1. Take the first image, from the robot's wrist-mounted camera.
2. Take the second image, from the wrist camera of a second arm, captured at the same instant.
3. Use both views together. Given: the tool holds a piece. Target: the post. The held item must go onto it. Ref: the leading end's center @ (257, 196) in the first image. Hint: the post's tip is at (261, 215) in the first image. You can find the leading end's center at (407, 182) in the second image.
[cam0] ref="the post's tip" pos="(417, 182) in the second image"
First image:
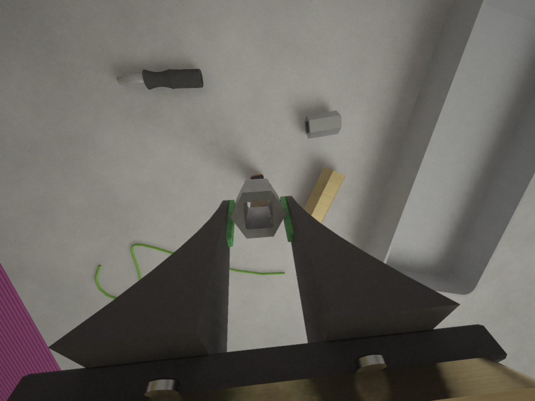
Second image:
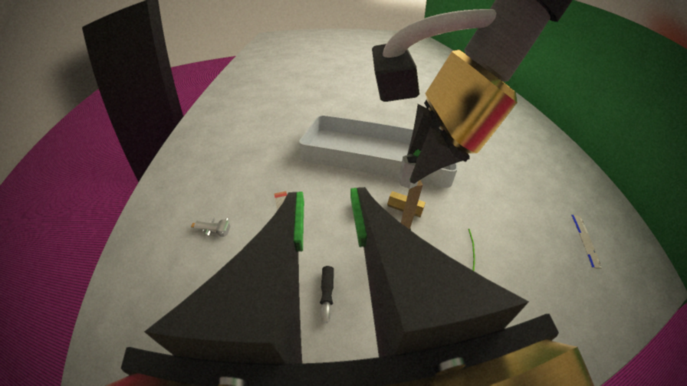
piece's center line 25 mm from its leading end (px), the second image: (412, 161)
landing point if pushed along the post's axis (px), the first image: (257, 196)
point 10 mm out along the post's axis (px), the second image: (419, 174)
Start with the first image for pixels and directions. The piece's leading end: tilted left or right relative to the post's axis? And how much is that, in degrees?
0.0°
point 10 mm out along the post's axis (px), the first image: (262, 223)
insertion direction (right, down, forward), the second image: [-0.02, 0.73, 0.68]
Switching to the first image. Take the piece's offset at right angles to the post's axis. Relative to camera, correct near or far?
Far
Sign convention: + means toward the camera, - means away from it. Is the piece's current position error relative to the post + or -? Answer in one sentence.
The error is +.
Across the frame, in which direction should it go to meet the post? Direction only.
right
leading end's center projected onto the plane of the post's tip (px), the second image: (407, 183)
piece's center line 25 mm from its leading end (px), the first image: (258, 213)
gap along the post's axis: 1.2 mm
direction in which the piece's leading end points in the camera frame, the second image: [-0.02, 0.73, 0.68]
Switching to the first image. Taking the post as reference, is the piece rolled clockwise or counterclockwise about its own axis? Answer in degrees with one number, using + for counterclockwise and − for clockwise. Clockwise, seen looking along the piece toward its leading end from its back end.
-8.4
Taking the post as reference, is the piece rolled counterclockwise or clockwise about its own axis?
clockwise
